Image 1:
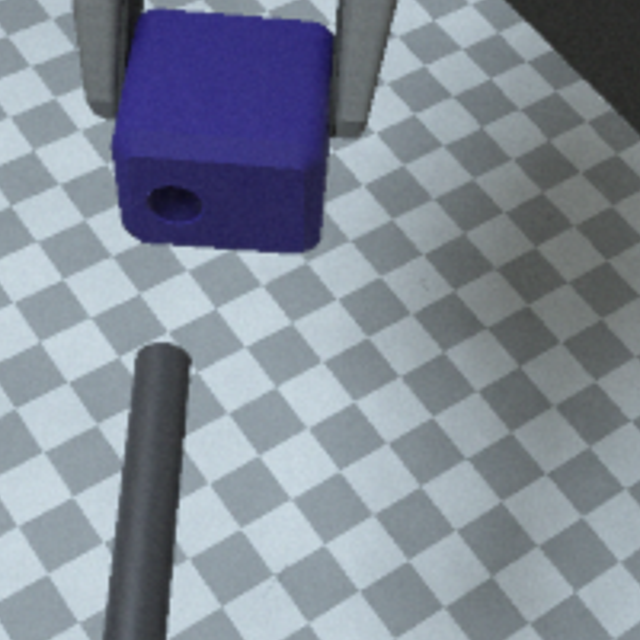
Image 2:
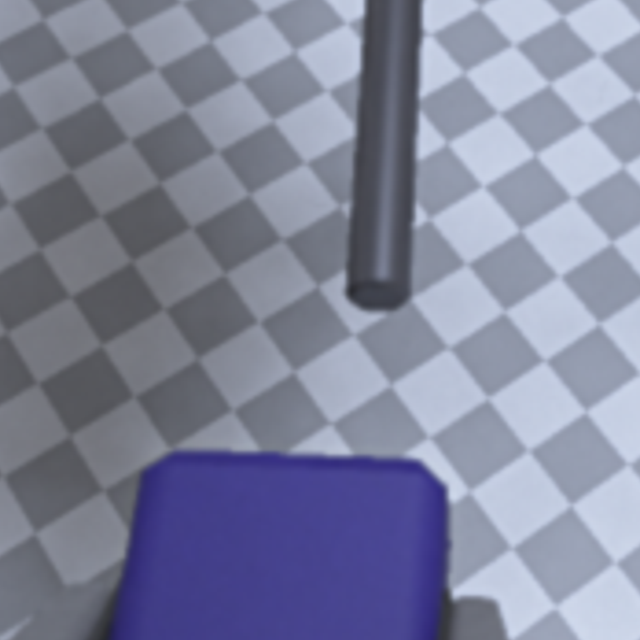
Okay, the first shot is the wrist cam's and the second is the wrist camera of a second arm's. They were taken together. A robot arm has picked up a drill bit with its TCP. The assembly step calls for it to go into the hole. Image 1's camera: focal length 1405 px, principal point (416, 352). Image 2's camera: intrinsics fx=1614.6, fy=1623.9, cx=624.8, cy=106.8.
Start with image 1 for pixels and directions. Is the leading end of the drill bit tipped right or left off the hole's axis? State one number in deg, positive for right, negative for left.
-3

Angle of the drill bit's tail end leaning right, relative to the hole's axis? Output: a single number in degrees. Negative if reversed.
+3

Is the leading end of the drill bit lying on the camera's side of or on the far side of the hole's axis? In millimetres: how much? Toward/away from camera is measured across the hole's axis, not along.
far side, 2.5 mm

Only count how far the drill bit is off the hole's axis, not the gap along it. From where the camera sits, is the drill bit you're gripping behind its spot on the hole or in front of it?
Behind
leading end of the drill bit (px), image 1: (164, 354)
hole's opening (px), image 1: (174, 205)
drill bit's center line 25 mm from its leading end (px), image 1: (142, 566)
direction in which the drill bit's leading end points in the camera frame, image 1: [-0.02, -0.82, 0.57]
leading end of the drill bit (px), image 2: (377, 300)
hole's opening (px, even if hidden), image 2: (367, 492)
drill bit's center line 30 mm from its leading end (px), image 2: (392, 29)
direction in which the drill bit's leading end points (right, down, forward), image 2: [0.04, 0.83, -0.56]
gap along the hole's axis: 18.6 mm
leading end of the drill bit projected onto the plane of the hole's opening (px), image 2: (355, 503)
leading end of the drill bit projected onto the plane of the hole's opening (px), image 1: (185, 222)
